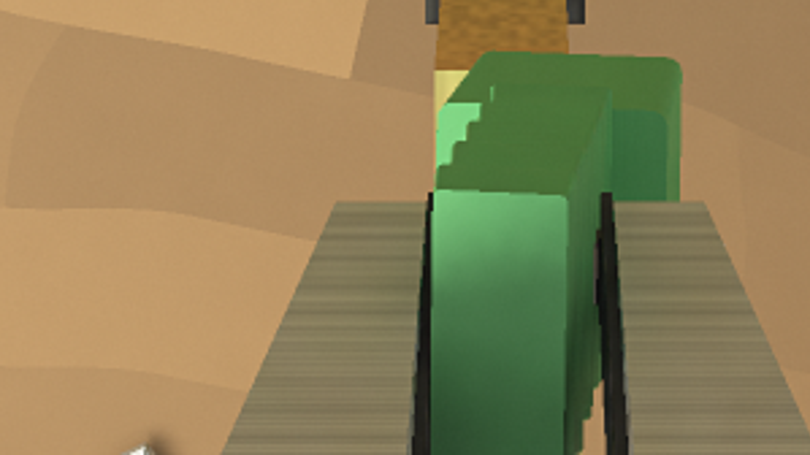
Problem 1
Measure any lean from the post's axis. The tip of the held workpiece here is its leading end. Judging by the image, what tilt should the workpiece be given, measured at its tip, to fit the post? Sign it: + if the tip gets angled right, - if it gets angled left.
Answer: -7°
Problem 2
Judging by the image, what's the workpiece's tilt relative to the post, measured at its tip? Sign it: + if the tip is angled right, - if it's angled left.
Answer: 7°
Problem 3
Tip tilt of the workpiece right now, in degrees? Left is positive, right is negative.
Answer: -7°
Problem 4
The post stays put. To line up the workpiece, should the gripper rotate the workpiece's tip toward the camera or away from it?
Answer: Rotate the tip 14° toward the camera.
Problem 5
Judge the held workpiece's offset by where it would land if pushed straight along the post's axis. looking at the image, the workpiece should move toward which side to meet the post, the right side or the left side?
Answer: the left side
